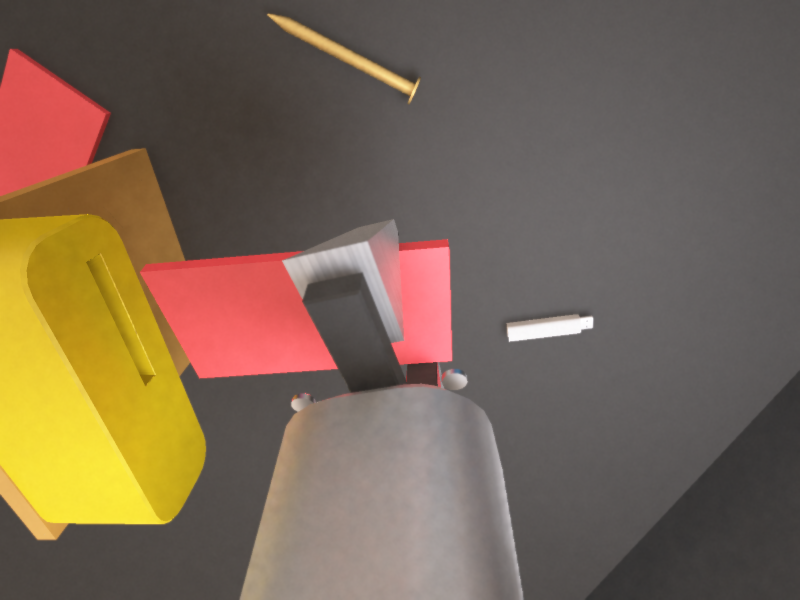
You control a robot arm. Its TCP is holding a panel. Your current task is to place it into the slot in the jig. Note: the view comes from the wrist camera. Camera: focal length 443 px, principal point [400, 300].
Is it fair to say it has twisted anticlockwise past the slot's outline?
Yes
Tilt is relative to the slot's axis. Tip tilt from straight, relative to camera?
2.4° toward the camera.
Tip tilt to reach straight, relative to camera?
2.4° away from the camera.
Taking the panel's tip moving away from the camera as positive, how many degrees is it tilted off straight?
-2.4°
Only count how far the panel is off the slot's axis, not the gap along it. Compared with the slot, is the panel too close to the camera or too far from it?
Too close
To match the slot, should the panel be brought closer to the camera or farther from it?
Farther
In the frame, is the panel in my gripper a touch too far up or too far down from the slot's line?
down
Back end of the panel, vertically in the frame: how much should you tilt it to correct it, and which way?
2.3°, down
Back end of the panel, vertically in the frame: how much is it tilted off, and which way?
2.3°, up
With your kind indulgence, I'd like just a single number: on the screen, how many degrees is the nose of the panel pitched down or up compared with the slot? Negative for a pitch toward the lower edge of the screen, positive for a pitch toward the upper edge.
-2.3°
